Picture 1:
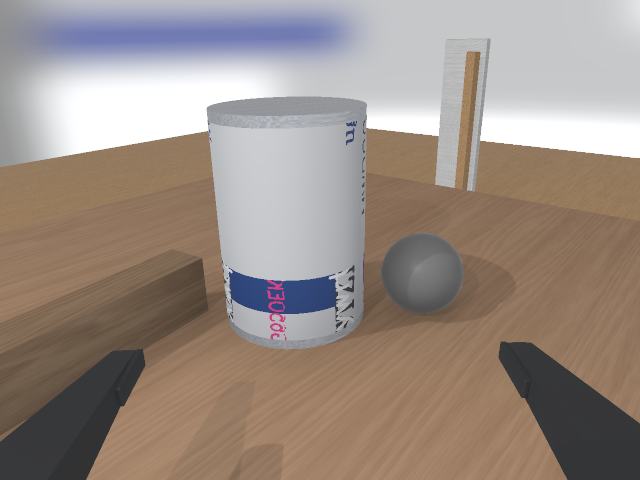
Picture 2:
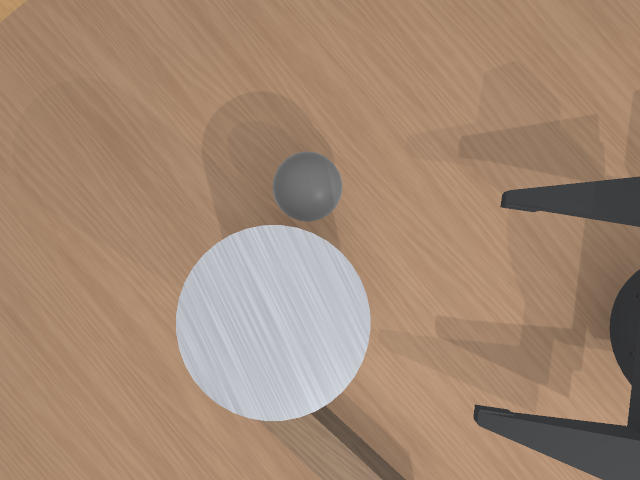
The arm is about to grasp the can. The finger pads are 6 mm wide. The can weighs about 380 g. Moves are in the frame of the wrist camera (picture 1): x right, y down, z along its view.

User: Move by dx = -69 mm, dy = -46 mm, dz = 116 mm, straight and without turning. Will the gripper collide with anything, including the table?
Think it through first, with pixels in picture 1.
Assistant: Path of the gripper's tip: (321, 352) to (193, 219)
Height above the table: 48 mm to 48 mm
After 94 mm, a finger hits the can at (342, 242).
Answer: Yes.
